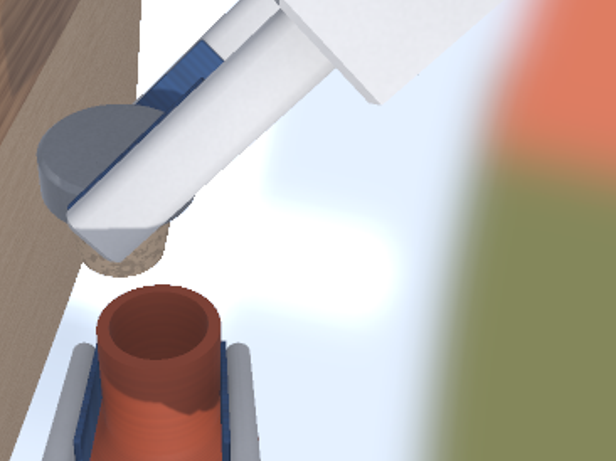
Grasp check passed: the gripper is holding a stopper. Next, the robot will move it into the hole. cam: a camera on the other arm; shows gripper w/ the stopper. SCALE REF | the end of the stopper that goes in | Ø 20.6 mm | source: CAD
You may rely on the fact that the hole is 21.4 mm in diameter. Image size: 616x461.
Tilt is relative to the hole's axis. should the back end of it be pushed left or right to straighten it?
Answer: left
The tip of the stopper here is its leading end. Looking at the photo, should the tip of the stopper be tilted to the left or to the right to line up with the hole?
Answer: To the right.
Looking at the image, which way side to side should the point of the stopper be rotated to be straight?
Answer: Right
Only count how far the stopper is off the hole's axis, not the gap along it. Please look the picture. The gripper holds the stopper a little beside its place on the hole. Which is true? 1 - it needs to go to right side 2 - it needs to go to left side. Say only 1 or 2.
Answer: 1
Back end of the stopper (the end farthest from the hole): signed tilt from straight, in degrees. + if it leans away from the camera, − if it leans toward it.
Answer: -9°
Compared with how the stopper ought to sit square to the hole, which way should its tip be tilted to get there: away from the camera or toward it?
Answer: Toward it
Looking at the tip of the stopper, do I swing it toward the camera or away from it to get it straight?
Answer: Toward
